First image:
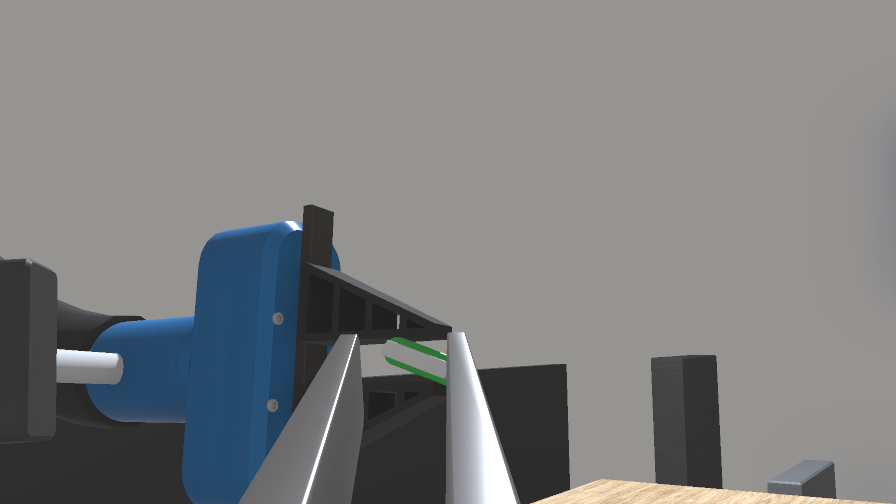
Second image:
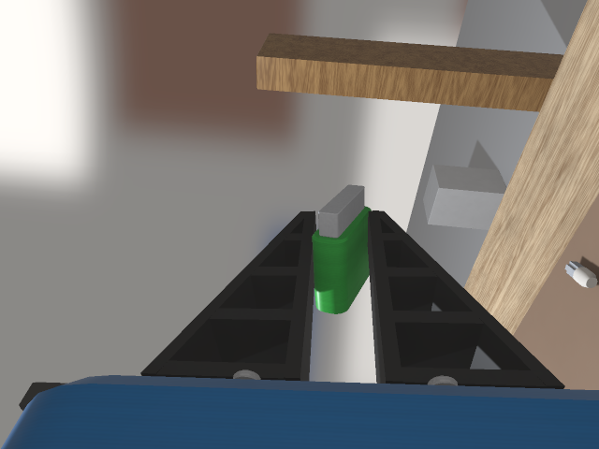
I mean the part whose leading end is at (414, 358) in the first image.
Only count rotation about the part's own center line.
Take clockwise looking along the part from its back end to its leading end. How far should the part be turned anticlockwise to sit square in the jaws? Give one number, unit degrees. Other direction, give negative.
-20
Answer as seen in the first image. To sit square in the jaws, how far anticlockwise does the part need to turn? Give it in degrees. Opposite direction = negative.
20
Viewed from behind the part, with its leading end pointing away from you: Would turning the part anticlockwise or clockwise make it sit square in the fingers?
clockwise
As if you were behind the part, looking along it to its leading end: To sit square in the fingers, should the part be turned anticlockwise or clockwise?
clockwise
